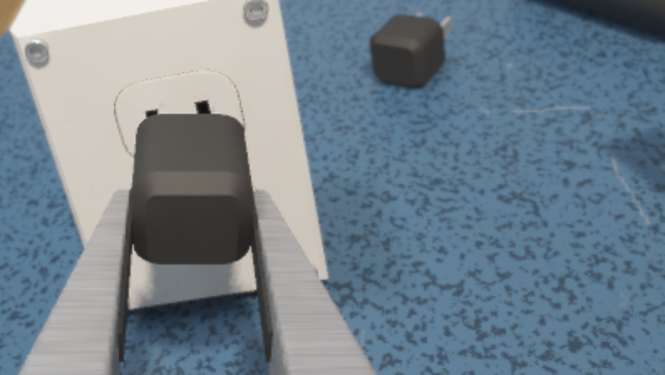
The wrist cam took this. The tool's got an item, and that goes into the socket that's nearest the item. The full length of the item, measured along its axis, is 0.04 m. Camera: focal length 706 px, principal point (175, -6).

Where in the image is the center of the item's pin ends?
(188, 110)
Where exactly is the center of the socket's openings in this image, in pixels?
(179, 119)
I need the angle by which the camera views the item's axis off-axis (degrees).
34
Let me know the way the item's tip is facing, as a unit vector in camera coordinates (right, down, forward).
[0.00, -0.42, 0.91]
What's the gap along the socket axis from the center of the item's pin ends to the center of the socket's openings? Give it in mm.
6.4 mm
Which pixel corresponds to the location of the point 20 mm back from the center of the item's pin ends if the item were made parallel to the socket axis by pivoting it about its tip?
(188, 160)
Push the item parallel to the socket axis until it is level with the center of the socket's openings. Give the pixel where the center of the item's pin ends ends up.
(188, 97)
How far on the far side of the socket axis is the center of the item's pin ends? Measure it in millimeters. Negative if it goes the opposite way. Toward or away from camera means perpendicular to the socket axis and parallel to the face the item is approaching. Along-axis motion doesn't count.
-6.5
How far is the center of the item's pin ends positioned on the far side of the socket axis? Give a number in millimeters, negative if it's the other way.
-6.5
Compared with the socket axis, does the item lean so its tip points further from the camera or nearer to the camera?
Nearer
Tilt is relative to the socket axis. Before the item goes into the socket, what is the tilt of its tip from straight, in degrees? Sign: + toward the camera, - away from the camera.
+3°
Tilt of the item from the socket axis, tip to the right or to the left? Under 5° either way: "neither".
neither
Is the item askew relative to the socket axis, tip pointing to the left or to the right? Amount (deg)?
1° left
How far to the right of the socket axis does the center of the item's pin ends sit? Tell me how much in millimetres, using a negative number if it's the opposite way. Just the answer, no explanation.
2.2
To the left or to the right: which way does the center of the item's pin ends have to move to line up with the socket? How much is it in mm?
2.2 mm left
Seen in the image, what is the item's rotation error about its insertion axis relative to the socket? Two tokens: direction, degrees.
clockwise 12
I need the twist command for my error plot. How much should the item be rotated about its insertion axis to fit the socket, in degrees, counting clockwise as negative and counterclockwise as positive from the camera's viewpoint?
12°
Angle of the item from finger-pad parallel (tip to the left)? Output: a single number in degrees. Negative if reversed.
0
